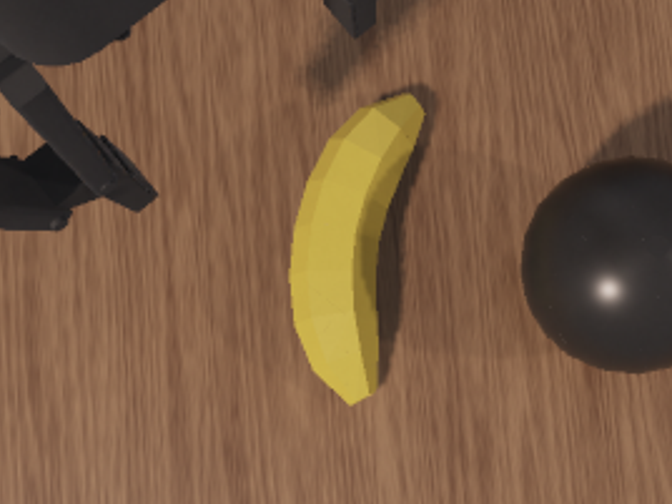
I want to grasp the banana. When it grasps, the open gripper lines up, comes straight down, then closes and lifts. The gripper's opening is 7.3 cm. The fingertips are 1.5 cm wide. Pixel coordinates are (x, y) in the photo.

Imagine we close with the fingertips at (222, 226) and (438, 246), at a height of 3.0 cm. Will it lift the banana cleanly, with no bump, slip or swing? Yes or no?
No
